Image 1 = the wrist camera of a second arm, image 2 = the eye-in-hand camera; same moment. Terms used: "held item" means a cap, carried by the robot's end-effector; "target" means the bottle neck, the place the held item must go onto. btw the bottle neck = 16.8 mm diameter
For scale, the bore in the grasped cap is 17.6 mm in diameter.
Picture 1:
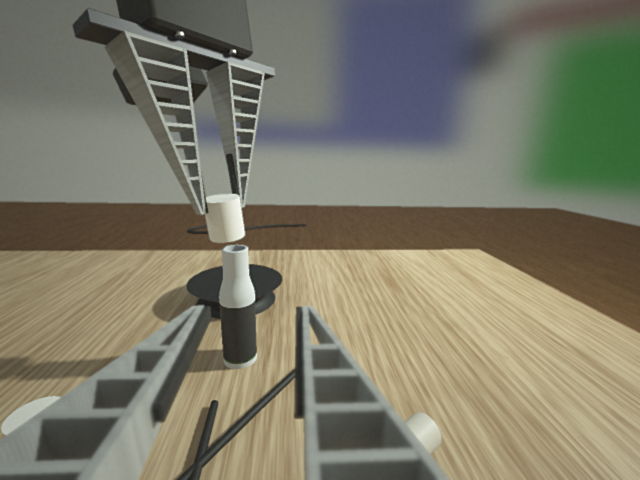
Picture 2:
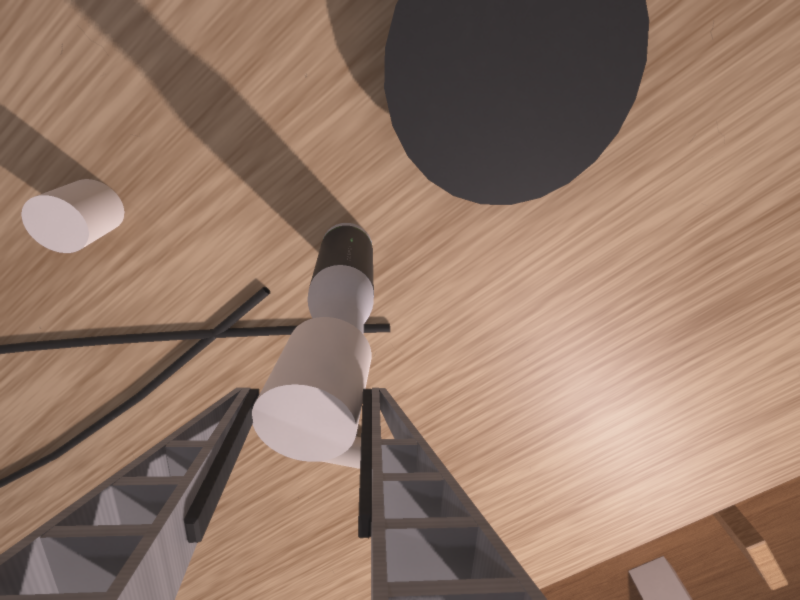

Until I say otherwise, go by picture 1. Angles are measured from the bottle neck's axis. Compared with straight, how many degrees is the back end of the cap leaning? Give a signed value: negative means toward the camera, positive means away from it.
-5°
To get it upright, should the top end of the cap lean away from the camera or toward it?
away
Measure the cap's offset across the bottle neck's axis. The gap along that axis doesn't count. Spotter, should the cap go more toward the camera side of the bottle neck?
Yes
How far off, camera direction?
4.7 mm too far from the camera.
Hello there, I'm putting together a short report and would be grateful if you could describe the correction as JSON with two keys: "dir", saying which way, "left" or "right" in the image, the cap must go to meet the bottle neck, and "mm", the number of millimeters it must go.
{"dir": "right", "mm": 4.3}
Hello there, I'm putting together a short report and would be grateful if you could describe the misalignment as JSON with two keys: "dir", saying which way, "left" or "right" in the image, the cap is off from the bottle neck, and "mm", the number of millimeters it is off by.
{"dir": "left", "mm": 4.3}
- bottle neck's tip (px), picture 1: (234, 248)
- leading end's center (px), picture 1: (227, 236)
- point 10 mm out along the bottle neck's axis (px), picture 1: (234, 233)
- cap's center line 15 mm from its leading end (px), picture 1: (223, 214)
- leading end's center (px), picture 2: (330, 352)
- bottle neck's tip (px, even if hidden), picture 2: (334, 355)
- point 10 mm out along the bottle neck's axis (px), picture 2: (331, 377)
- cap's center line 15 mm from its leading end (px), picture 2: (316, 389)
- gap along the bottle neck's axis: 7.0 mm
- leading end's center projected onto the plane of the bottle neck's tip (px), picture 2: (332, 337)
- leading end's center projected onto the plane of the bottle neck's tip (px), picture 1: (228, 246)
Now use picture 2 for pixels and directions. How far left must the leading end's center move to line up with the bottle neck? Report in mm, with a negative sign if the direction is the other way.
-1.2
